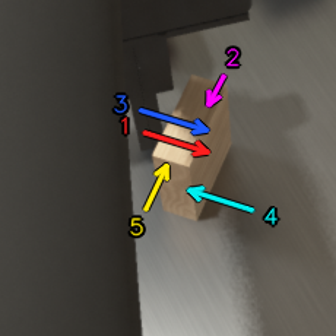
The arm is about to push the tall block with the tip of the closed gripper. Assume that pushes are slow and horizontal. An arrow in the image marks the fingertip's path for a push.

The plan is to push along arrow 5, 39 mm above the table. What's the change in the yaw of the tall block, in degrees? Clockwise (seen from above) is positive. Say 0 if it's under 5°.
6
